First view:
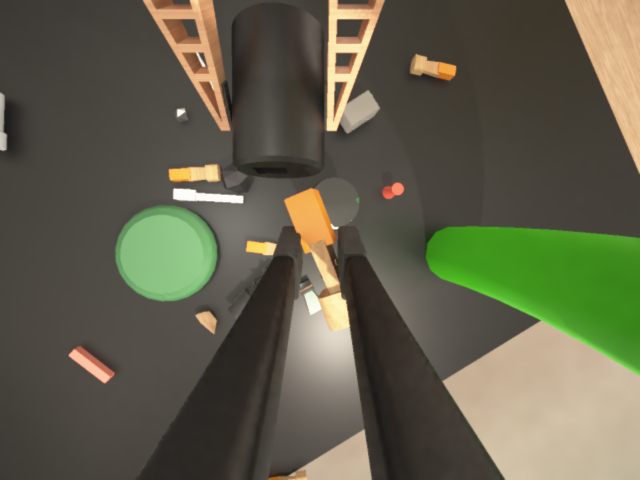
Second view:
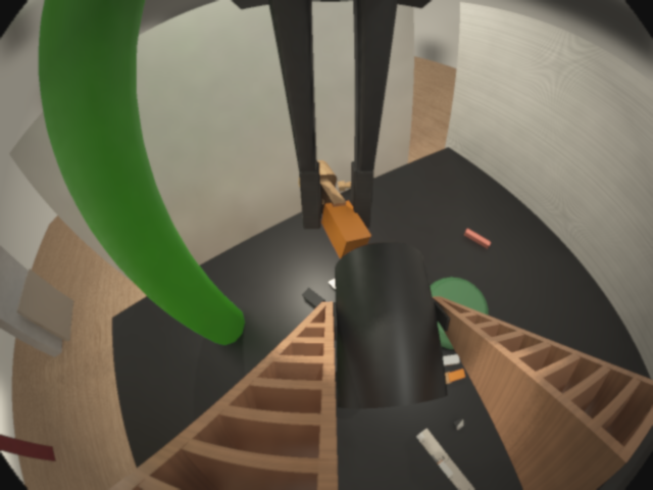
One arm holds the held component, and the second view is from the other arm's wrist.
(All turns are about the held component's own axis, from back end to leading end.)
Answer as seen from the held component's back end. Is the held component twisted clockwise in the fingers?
No
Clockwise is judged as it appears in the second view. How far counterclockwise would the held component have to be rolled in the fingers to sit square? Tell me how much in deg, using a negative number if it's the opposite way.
10.9
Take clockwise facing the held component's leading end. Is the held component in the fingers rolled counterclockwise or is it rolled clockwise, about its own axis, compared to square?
Clockwise
